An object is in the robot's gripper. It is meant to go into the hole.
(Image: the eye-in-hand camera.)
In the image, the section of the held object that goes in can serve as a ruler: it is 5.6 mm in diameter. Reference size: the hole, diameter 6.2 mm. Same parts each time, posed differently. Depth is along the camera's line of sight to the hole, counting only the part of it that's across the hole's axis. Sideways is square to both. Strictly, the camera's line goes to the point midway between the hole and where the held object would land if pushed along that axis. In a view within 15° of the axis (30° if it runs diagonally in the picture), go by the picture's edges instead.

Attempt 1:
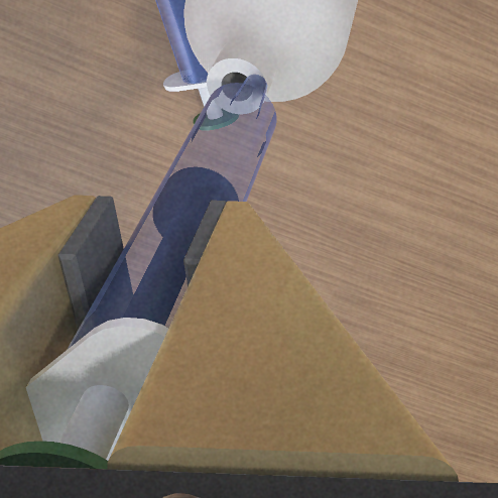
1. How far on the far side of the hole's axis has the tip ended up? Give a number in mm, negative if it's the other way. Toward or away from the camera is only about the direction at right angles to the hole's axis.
-2.3

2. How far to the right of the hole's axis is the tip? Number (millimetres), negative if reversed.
+3.2

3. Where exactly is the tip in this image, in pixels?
(256, 84)

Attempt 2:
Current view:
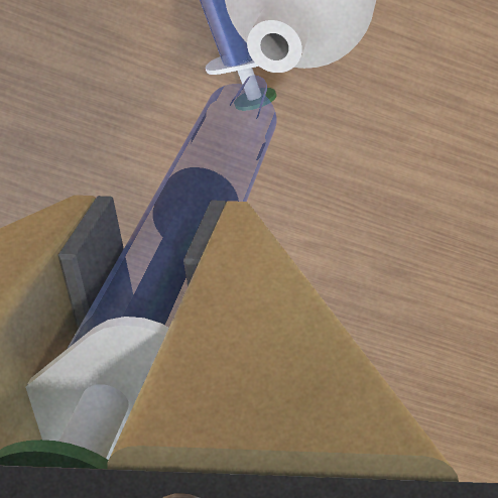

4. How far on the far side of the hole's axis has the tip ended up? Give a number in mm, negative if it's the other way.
0.0

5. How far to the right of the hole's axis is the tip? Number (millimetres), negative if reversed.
0.0

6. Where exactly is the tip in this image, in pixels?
(255, 85)

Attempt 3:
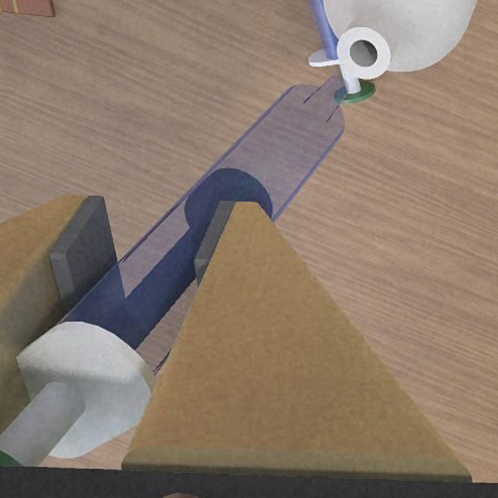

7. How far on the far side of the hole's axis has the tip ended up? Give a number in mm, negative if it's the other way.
-1.9

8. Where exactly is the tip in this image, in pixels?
(338, 86)

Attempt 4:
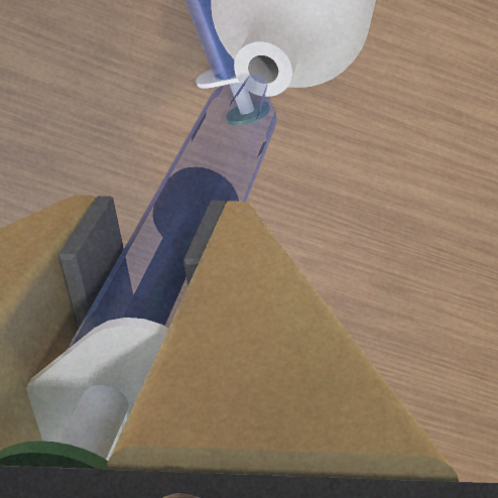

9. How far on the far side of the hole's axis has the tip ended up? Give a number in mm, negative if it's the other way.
0.0

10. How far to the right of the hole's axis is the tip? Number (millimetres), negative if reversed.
0.0

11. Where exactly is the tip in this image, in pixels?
(256, 84)

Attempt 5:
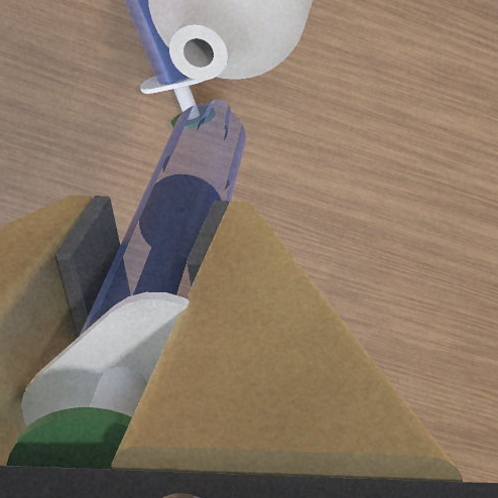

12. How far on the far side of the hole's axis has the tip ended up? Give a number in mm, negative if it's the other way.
+3.1

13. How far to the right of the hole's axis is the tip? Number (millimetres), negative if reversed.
+8.7

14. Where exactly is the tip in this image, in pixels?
(219, 110)

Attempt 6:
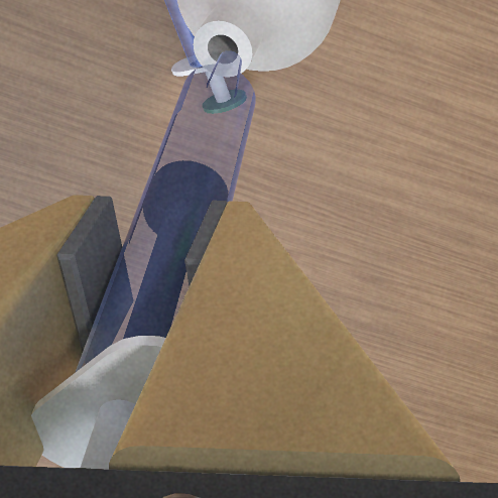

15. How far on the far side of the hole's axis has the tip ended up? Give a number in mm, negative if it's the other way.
-2.9

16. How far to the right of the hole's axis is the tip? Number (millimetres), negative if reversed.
+2.3

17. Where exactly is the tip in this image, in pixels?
(230, 61)

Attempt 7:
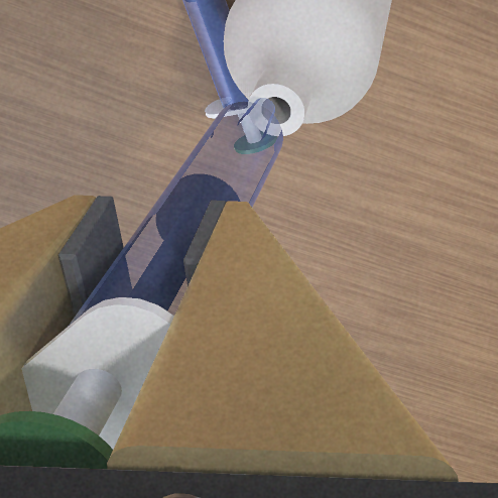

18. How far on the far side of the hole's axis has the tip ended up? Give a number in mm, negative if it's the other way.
-2.9

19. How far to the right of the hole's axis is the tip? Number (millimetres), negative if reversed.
-2.4

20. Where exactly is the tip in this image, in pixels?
(264, 108)

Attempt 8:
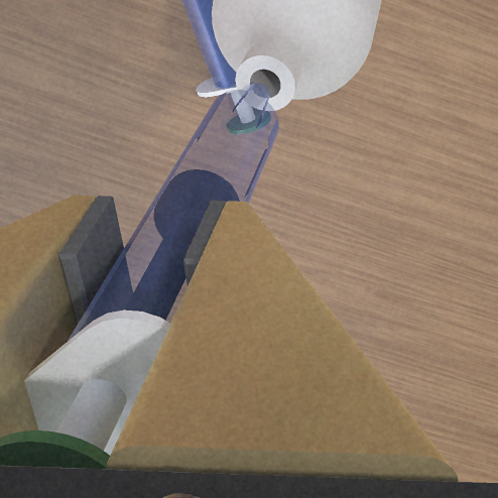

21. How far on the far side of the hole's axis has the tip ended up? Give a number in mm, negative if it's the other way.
+1.4

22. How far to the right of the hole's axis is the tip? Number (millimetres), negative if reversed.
-0.4

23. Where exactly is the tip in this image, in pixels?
(258, 93)
